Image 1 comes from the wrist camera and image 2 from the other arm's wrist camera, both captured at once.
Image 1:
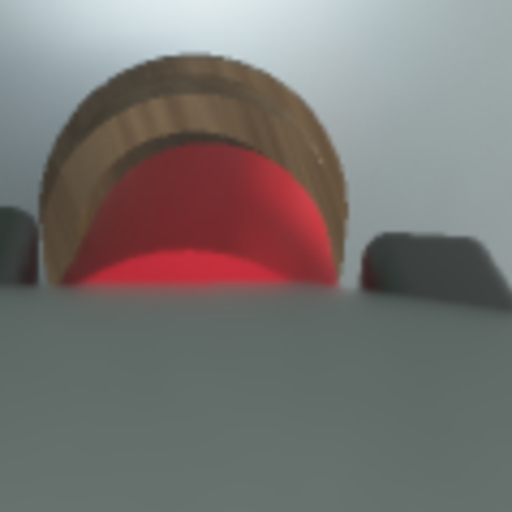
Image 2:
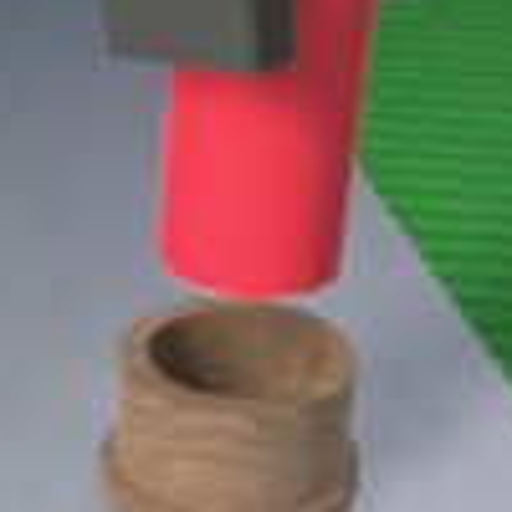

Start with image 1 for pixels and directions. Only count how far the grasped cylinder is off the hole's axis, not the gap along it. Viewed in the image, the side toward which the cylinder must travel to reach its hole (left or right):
Left

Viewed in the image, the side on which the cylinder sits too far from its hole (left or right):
Right

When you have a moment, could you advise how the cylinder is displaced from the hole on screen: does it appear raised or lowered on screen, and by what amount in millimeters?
Raised, 2 mm
